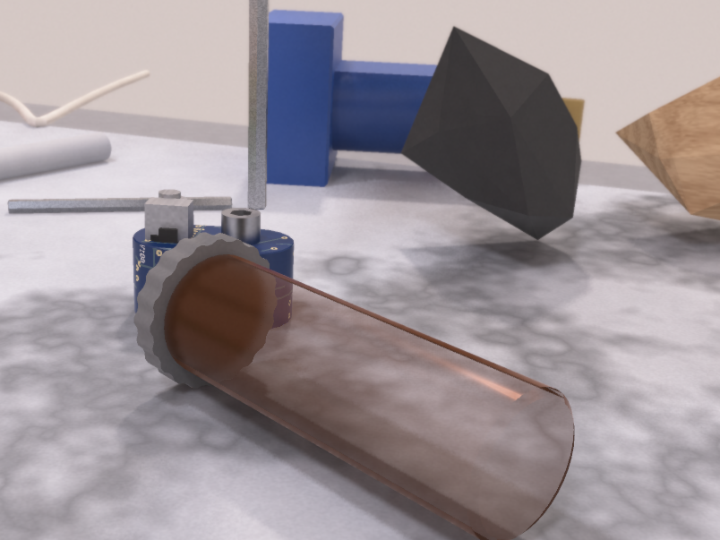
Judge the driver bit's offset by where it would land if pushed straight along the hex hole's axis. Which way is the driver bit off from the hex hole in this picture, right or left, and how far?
Right, 3 mm
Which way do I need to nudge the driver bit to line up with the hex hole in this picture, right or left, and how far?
Left, 3 mm
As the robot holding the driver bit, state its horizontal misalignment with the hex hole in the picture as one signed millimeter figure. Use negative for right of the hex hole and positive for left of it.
-3 mm
